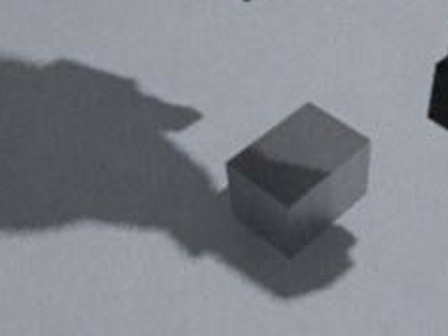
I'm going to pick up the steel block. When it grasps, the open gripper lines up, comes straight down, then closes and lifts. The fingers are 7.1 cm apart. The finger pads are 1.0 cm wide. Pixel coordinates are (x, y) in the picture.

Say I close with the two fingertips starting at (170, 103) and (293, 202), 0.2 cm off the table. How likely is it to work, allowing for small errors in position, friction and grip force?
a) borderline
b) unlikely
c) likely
b
